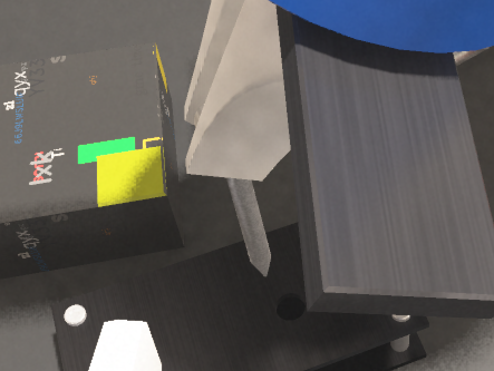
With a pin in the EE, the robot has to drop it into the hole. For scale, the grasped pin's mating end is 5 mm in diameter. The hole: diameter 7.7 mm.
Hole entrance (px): (290, 306)
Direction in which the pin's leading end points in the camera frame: [0.08, 0.69, 0.72]
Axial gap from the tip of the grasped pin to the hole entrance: 20.5 mm
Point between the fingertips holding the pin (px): (221, 145)

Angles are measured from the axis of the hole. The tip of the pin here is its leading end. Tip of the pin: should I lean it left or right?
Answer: Left.
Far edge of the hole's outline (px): (287, 293)
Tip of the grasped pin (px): (265, 275)

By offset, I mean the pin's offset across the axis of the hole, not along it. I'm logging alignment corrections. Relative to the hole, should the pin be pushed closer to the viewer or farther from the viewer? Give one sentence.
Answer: It should be pushed farther from the viewer.
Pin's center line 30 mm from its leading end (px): (244, 197)
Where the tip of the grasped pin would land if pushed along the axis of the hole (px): (273, 312)

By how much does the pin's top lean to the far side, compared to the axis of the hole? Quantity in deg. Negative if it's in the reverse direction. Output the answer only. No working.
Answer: 7

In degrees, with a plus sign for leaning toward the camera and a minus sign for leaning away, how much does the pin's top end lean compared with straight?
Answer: -7°
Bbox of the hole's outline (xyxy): [275, 293, 305, 320]
